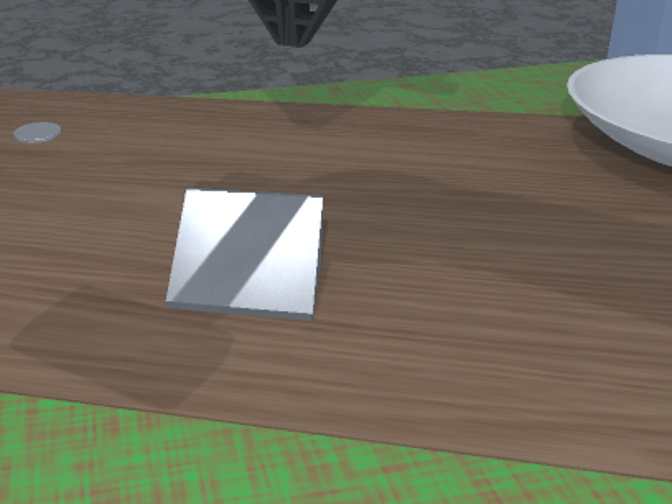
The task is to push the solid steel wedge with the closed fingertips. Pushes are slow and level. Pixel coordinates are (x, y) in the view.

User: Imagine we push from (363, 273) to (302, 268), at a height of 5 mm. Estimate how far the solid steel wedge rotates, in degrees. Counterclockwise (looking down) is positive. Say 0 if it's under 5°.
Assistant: 0

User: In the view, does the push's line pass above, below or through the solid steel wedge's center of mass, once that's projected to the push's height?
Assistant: Through it

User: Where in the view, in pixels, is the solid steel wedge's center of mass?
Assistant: (248, 252)
